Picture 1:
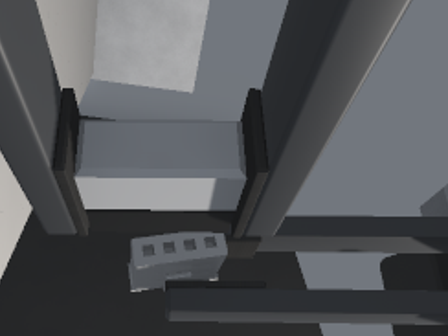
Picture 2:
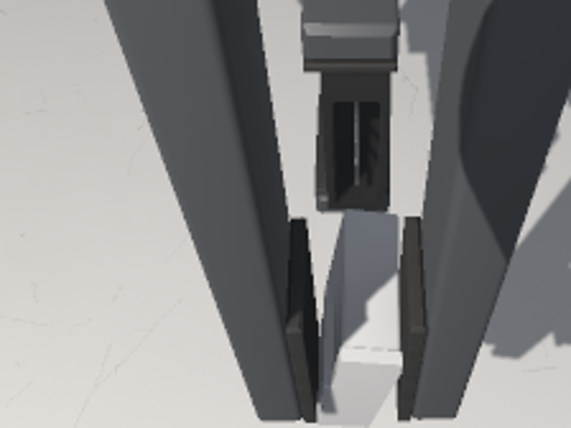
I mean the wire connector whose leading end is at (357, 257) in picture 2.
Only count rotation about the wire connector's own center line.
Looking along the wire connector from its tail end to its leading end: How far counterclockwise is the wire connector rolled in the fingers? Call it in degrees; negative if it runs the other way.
-9.5
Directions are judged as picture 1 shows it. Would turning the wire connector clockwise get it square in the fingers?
yes
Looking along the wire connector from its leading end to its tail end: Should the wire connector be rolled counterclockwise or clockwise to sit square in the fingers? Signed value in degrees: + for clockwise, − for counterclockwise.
9.5
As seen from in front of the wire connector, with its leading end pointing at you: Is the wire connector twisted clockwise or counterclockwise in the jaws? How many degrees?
9.5 degrees counterclockwise
